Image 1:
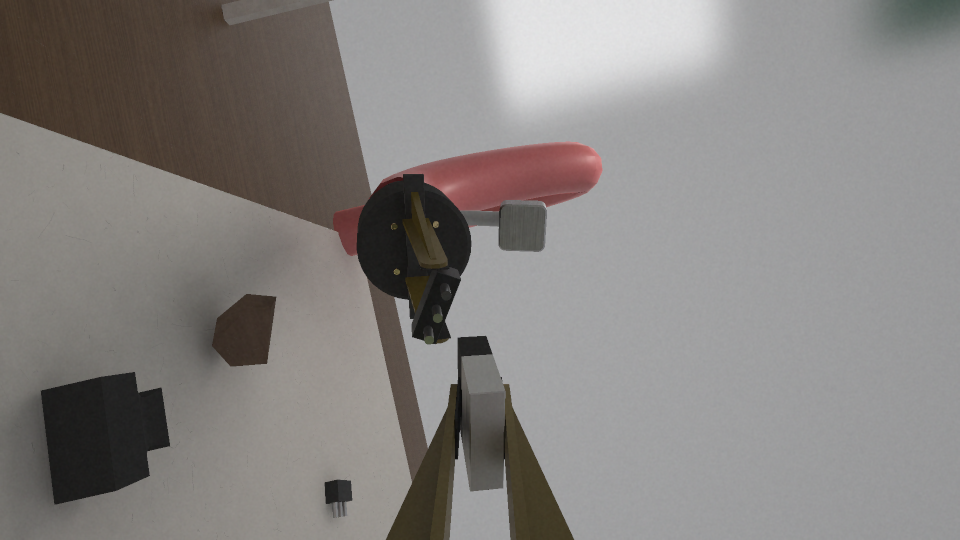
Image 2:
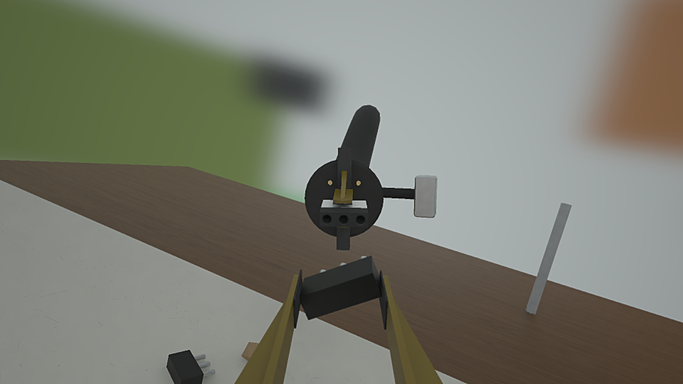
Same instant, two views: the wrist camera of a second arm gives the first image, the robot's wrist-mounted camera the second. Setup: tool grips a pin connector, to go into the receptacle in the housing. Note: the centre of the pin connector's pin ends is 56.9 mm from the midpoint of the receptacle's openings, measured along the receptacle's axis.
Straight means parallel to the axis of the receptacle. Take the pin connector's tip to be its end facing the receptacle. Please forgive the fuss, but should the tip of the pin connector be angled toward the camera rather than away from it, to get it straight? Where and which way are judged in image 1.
No
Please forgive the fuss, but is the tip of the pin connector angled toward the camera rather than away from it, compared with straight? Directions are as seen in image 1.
Yes
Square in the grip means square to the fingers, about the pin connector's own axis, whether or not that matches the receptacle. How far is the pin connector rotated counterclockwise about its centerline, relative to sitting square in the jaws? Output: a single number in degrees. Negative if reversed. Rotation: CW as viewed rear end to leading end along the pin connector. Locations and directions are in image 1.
21.9
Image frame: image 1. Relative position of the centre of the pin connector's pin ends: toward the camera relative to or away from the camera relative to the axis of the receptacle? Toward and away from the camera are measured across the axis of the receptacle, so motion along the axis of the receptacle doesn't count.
Toward
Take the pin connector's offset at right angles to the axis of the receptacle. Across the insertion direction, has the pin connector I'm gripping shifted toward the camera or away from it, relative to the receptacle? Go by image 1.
It has shifted toward the camera.
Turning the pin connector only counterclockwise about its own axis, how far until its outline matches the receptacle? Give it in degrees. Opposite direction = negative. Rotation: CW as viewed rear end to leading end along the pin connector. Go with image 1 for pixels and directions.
-21.9
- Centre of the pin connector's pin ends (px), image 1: [437, 318]
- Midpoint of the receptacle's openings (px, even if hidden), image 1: [472, 378]
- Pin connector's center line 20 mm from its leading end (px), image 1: [435, 304]
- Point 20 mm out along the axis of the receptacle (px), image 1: [466, 353]
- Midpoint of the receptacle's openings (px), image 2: [343, 219]
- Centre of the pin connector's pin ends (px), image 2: [343, 266]
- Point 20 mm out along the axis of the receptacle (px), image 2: [343, 228]
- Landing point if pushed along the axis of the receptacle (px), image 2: [344, 232]
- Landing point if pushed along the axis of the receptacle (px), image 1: [446, 379]
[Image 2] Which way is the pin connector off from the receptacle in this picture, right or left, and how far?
Right, 0.9 mm
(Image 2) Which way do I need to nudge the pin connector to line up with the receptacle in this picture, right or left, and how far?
Left, 0.9 mm
